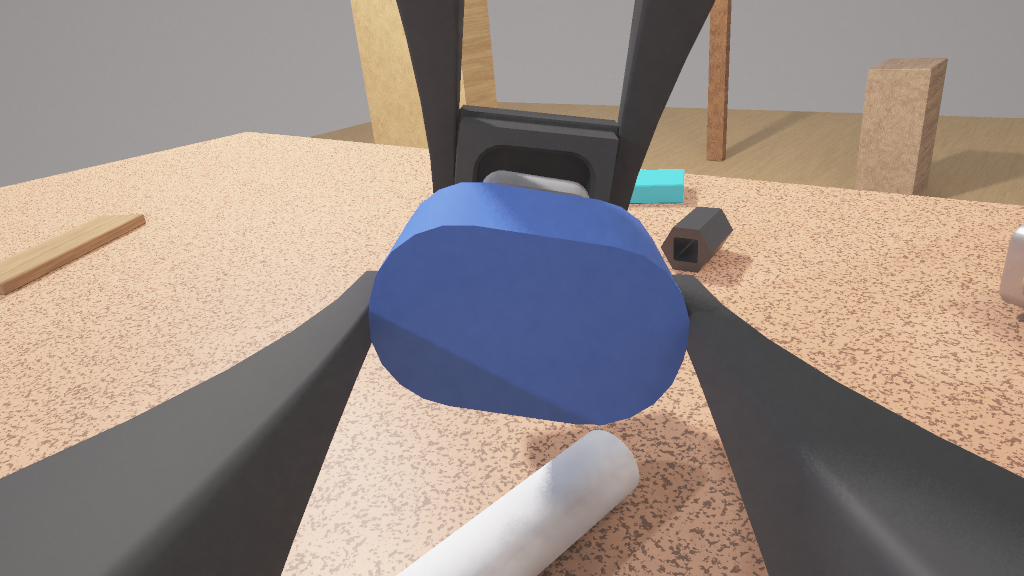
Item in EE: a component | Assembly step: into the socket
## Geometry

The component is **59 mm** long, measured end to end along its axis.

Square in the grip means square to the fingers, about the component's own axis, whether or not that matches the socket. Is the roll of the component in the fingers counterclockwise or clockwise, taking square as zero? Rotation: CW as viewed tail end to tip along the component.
Clockwise

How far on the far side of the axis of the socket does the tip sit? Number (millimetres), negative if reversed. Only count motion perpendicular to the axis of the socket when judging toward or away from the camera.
3.0

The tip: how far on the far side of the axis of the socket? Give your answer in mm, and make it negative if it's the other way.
3.0

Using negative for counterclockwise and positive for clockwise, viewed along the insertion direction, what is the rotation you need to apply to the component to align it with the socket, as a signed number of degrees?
-3°

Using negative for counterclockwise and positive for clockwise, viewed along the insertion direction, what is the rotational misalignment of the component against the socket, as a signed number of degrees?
+3°

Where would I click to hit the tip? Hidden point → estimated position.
(529, 227)

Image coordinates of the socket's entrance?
(530, 208)

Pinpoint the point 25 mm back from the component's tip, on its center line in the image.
(529, 261)

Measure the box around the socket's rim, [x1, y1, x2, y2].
[470, 146, 595, 267]

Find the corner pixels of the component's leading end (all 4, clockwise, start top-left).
(485, 169), (589, 185), (570, 281), (472, 266)

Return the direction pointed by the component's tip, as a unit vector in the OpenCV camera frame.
[0.03, -0.37, 0.93]

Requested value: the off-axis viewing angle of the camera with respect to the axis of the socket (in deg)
15°

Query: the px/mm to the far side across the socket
3.8

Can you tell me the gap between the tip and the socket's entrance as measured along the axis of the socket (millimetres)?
6.3 mm

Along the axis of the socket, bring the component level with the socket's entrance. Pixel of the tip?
(529, 220)

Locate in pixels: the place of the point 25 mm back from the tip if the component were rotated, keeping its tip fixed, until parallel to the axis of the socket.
(529, 261)

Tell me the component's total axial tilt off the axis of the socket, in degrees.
0°
